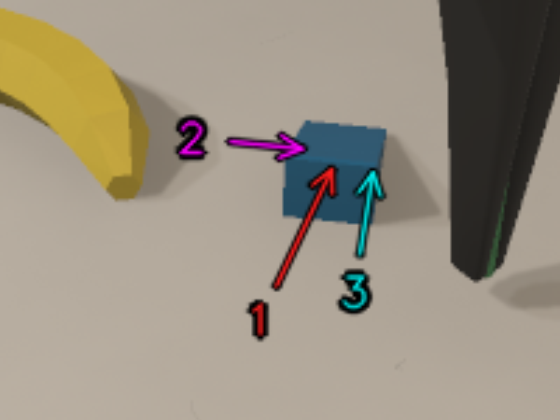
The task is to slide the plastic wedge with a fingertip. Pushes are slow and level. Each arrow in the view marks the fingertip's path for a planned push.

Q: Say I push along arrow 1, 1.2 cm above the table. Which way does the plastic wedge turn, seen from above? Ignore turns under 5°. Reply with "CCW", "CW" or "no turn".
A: no turn
